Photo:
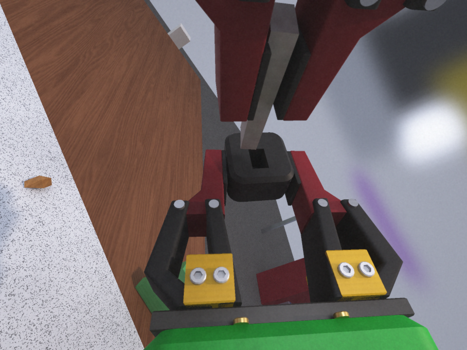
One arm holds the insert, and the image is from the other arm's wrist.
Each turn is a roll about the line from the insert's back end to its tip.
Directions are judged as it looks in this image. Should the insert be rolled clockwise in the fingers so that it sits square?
no
